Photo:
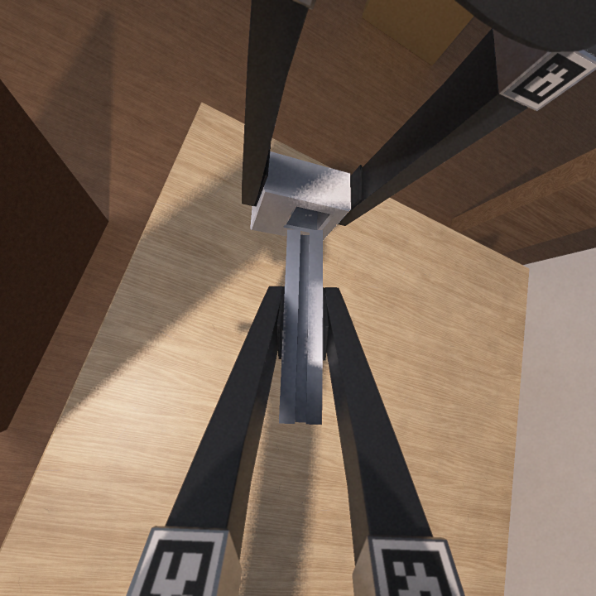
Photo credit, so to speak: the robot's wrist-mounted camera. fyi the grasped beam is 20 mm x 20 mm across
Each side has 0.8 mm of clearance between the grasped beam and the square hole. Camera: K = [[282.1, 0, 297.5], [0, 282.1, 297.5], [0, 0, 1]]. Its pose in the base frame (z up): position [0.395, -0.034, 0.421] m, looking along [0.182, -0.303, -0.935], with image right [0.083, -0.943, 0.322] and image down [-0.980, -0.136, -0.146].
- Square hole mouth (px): (307, 221)
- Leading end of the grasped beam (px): (305, 238)
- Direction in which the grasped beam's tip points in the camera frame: [0.03, -0.96, 0.28]
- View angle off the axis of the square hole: 58 degrees
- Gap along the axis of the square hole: 14.8 mm
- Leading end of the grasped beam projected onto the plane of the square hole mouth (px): (305, 216)
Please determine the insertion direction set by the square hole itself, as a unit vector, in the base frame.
[0.99, 0.02, -0.11]
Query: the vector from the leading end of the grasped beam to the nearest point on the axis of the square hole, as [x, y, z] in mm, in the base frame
[-0.5, -3.1, -4.4]
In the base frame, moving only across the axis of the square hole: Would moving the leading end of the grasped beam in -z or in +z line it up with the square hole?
-z
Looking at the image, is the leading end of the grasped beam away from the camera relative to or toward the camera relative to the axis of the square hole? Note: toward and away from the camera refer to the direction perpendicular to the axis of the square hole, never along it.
Toward
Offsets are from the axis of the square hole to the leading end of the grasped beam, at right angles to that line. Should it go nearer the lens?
No
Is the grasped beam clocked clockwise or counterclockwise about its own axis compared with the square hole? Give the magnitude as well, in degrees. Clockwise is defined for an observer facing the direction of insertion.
Counterclockwise, 19 degrees
